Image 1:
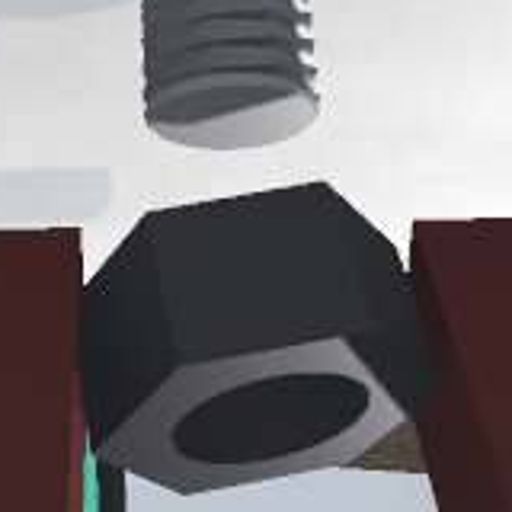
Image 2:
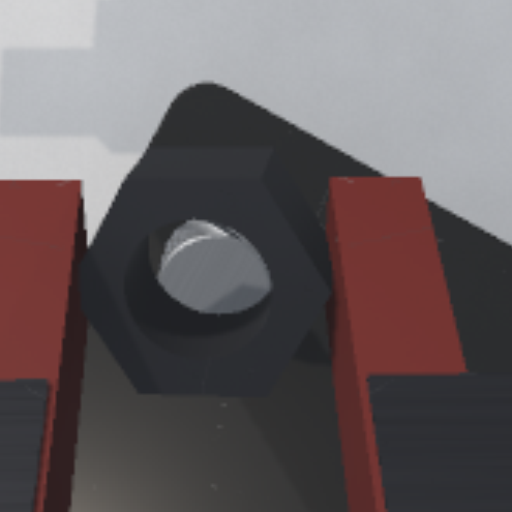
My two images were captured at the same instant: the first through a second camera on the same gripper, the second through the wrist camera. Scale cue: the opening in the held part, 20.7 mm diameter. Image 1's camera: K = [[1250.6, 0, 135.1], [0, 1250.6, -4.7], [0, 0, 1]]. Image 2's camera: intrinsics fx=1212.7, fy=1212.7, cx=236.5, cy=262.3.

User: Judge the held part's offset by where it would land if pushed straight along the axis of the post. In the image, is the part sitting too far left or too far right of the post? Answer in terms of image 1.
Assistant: Left

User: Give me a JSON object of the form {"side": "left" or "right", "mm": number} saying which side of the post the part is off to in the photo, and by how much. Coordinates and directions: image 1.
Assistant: {"side": "left", "mm": 1}

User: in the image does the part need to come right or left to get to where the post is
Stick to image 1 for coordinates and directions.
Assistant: right

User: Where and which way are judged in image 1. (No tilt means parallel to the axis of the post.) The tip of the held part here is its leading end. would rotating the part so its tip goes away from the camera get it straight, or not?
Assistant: no

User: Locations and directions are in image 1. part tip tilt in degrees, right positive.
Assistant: -10

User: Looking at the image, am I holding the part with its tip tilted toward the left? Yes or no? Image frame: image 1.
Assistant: Yes

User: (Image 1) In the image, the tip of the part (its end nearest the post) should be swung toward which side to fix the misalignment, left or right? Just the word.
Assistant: right

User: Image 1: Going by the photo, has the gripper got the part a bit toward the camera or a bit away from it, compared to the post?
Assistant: A bit away from the camera, 8 mm.

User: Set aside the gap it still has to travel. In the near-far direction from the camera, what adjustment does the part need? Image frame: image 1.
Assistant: Move it nearer the camera.
